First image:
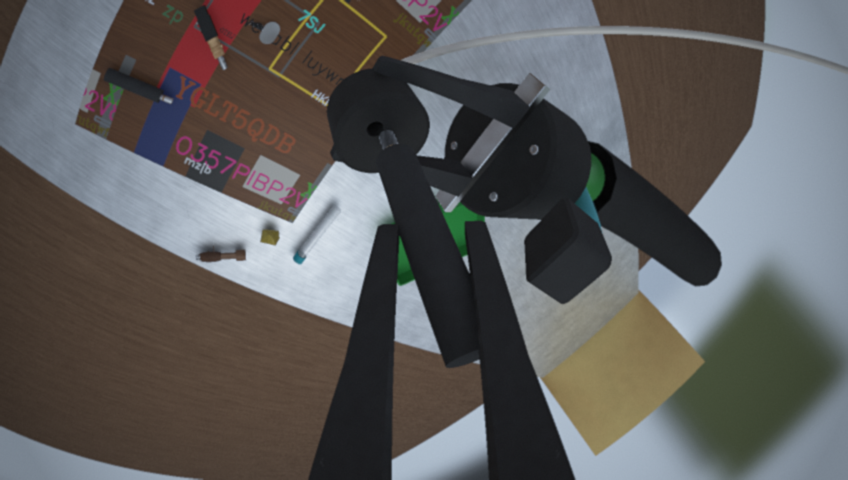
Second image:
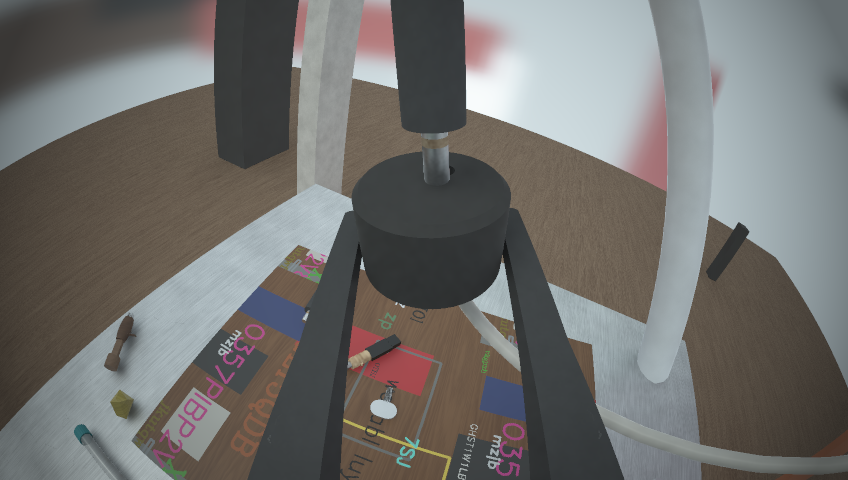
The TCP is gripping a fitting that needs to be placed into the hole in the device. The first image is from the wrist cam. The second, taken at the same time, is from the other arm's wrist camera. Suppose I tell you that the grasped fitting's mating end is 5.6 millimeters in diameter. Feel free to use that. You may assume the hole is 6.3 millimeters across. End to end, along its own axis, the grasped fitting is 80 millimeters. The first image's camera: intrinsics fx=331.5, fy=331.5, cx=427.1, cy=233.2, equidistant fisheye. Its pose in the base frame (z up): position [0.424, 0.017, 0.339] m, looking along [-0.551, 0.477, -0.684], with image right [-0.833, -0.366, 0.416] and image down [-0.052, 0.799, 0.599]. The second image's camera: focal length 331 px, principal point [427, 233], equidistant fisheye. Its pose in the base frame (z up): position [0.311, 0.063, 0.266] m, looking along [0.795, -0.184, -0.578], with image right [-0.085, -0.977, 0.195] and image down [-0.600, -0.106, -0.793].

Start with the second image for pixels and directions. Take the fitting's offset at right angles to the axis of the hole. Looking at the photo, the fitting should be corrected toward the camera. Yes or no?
No

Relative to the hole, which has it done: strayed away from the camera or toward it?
toward

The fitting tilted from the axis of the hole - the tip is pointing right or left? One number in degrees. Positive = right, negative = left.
2.1

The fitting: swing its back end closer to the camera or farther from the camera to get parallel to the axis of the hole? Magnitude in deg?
1.0 degrees closer

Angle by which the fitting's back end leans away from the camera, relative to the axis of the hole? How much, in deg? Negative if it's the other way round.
1.0

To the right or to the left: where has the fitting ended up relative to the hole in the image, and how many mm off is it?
To the left, 1 mm
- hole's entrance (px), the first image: [375, 129]
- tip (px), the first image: [386, 135]
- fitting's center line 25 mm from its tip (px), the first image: [405, 183]
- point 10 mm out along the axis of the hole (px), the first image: [382, 145]
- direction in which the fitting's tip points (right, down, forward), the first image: [-0.31, -0.78, 0.54]
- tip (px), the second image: [436, 180]
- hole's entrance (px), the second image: [441, 170]
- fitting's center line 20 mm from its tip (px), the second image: [432, 91]
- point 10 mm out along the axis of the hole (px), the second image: [441, 130]
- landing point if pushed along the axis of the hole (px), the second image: [436, 181]
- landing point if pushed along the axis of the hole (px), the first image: [386, 135]

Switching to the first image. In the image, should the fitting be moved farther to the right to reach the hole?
No
